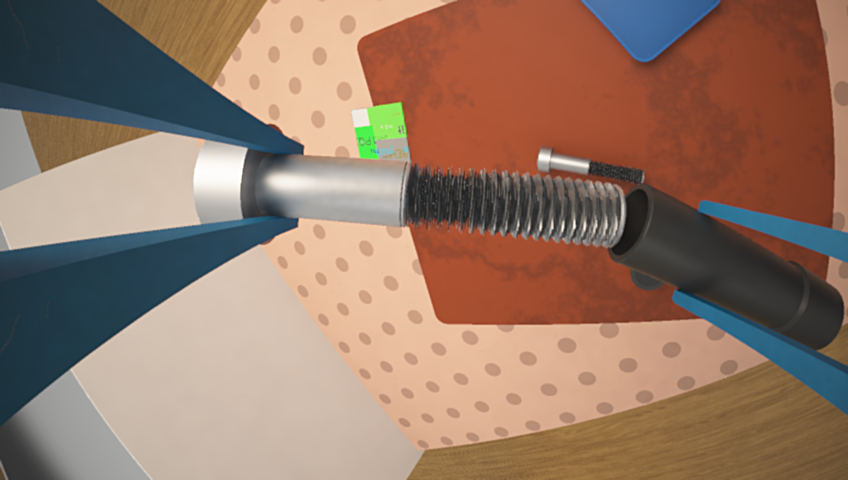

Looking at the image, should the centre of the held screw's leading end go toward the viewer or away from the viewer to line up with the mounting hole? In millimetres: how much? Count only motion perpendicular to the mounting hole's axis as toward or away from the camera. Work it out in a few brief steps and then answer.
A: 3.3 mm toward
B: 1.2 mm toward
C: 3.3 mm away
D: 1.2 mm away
Tip at (614, 216), mounting hole at (628, 221)
Gap along the axis ≈ 3.8 mm
Pushed straight in, it lands at (624, 220)
Its miss has a component of 4.5 px away from the viewer
Scale that way ≈ 1.37 px/mm
Offset = 4.5 / 1.37 = 3.3 mm
So: A
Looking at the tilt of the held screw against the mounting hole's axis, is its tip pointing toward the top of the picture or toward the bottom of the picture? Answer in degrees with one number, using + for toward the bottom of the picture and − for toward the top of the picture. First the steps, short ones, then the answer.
Tip at (614, 216)
50 mm back along its center line: (452, 198)
If it were straight, that would be at (462, 154)
The difference has a component of 44.8 px toward the bottom of the picture
At about 3.45 px/mm, that's 44.8 / 3.45 = 13.0 mm
Its back end leans asin(13.0 / 50) = 15° that way, so its tip points toward the top of the picture
So: -15
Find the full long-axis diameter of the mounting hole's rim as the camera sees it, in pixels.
71 px
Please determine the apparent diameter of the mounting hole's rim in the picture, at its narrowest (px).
30 px
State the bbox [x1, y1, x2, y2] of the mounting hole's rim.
[610, 188, 648, 255]
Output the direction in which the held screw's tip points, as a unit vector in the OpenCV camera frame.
[0.99, 0.09, -0.05]
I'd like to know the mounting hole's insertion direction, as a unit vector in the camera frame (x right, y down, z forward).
[0.94, 0.34, 0.00]
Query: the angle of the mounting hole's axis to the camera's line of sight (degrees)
64°
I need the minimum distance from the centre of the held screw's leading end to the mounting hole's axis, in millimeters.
3.3 mm
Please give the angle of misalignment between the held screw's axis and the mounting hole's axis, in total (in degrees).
15°
